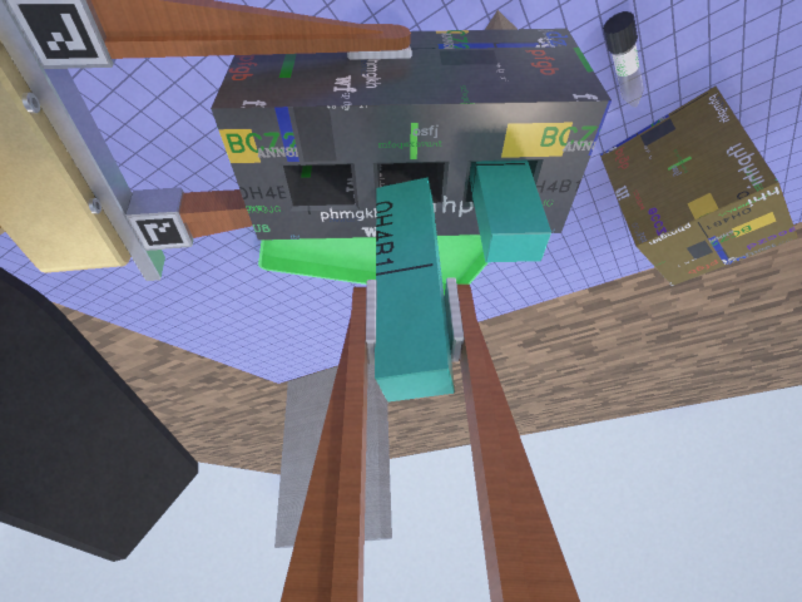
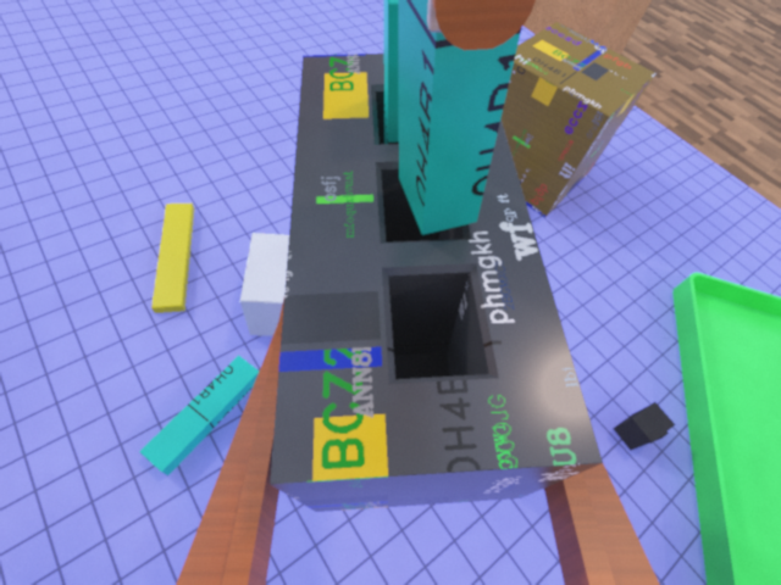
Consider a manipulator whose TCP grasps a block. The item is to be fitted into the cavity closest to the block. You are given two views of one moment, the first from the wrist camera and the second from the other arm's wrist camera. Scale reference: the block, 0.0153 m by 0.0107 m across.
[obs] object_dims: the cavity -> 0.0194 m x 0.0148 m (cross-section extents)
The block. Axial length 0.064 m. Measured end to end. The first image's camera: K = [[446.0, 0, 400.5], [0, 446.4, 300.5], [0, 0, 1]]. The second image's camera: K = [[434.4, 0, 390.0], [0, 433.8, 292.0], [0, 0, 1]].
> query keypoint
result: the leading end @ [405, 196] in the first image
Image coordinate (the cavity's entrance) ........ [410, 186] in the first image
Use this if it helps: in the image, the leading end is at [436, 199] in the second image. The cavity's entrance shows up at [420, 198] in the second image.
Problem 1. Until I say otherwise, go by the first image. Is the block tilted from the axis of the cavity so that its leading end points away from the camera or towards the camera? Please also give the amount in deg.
1.4° away
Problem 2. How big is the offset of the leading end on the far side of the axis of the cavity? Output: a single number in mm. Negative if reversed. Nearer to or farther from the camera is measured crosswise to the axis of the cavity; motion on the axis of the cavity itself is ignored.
3
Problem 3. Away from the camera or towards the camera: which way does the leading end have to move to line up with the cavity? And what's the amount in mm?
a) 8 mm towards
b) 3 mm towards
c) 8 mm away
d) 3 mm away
b
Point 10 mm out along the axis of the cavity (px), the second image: [424, 159]
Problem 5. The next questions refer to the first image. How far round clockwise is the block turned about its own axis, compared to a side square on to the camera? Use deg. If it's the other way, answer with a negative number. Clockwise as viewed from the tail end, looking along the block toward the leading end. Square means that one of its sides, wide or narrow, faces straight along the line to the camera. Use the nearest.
-9.6
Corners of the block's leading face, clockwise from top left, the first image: [376, 187], [427, 176], [433, 205], [385, 214]
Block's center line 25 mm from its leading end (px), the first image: [409, 255]
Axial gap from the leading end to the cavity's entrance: 1 mm
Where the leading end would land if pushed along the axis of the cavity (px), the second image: [435, 203]
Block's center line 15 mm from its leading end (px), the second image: [442, 136]
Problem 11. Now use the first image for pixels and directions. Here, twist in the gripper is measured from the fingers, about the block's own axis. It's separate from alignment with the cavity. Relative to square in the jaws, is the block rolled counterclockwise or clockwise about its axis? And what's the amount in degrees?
12.3° counterclockwise
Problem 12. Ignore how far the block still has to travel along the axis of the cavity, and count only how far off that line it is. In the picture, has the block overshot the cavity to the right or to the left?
It has overshot to the left.
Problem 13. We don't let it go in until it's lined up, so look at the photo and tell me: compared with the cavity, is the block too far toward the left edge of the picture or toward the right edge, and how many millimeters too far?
Toward the left edge, 2 mm
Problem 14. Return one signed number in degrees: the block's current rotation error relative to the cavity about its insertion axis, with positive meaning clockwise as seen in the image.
-12.3
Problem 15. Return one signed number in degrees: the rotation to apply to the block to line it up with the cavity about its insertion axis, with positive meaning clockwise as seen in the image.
12.3
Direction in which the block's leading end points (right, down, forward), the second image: [0.02, 0.52, 0.86]
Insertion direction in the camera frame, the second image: [-0.01, 0.52, 0.86]
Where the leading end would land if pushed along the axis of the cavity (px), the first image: [405, 194]
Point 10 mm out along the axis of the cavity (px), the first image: [412, 208]
